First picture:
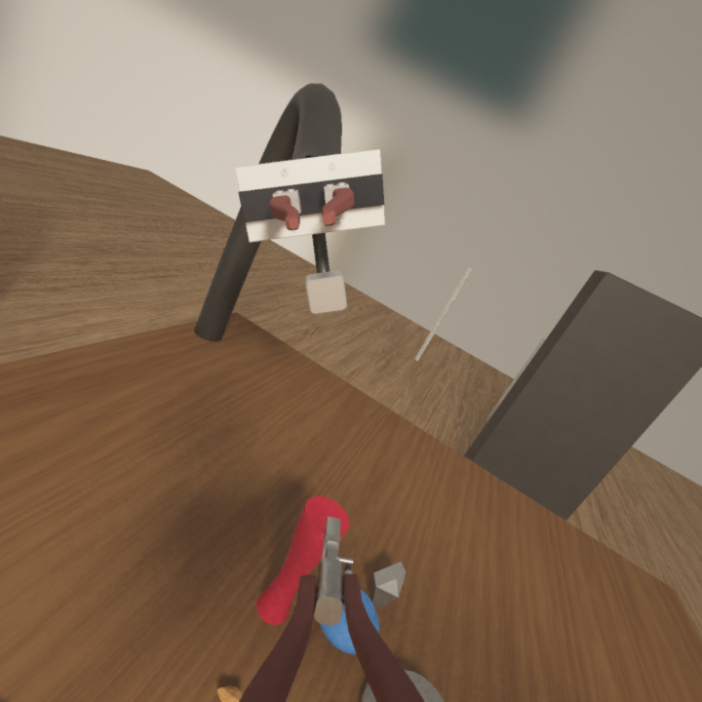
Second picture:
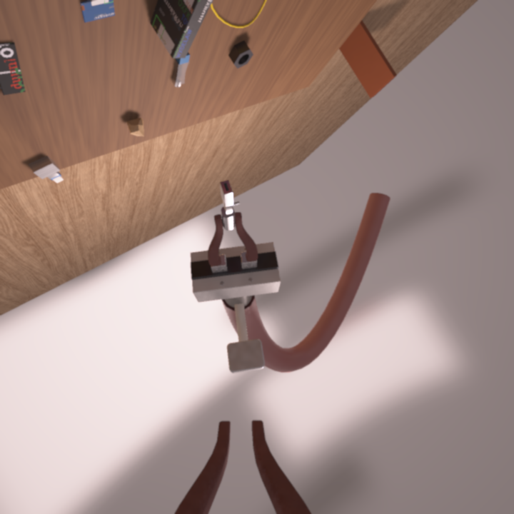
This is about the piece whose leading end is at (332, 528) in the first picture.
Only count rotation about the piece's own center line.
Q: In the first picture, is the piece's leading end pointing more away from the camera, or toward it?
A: away
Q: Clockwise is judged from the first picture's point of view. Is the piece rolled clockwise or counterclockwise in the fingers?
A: clockwise
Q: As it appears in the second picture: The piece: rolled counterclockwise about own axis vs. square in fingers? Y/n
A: yes
